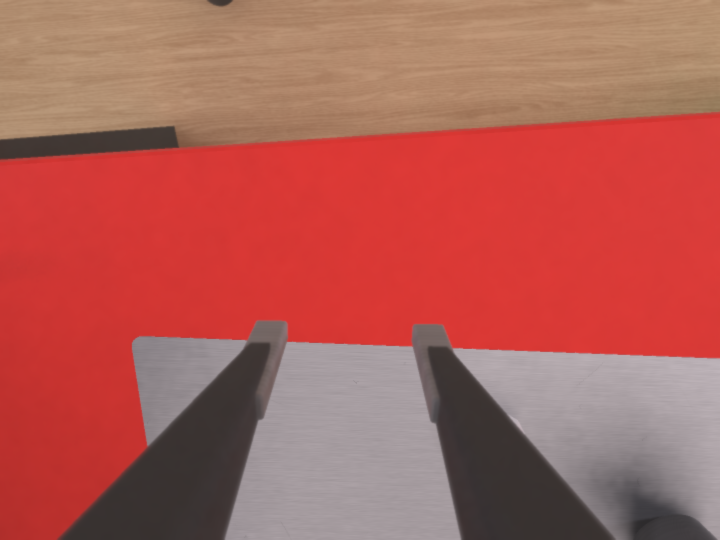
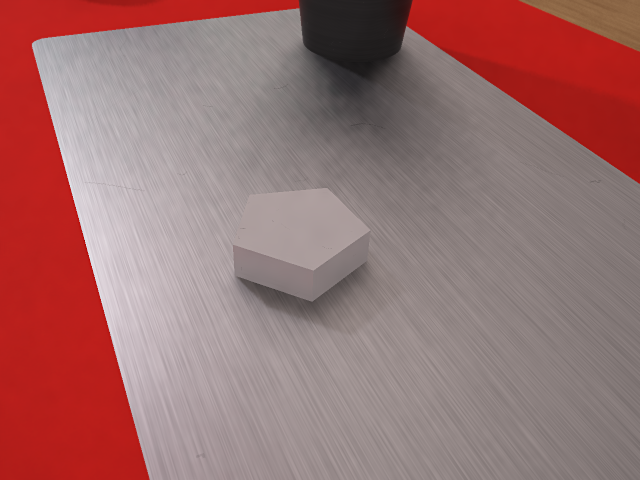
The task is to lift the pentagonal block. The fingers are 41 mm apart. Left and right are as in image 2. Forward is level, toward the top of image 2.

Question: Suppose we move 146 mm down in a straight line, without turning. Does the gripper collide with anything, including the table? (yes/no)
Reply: yes
